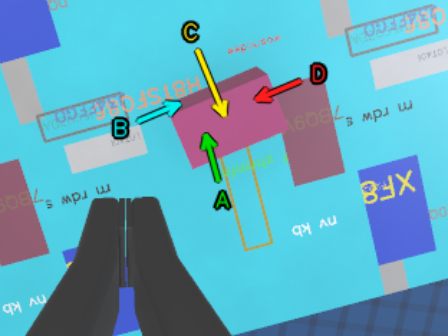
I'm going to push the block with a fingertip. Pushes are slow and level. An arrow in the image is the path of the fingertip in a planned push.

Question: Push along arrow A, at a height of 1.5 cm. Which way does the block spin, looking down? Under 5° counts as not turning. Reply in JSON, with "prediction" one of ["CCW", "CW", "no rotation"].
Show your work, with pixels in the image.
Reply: The push goes from [218, 180] to [205, 135].
In the image, it goes mostly up.
The center of mass is at [225, 116].
The push's line passes left of the center of mass.
Pushing up, left of the center of mass, turns it clockwise.
Answer: {"prediction": "CW"}
